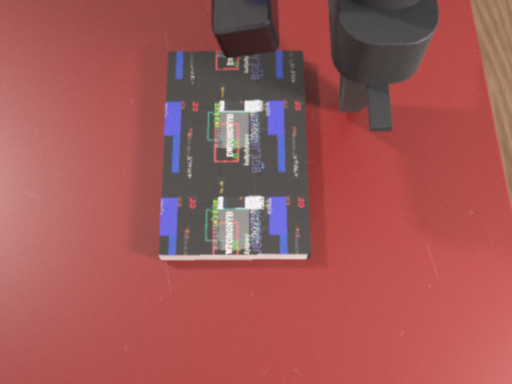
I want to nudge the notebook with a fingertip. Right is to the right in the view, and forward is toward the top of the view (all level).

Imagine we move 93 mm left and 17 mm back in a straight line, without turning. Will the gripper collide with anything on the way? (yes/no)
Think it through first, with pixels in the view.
Path of the gripper's tip: [348, 105] to [212, 128]
Height above the table: 5 mm to 5 mm
After 25 mm, a finger hits the notebook at [304, 107].
Answer: yes
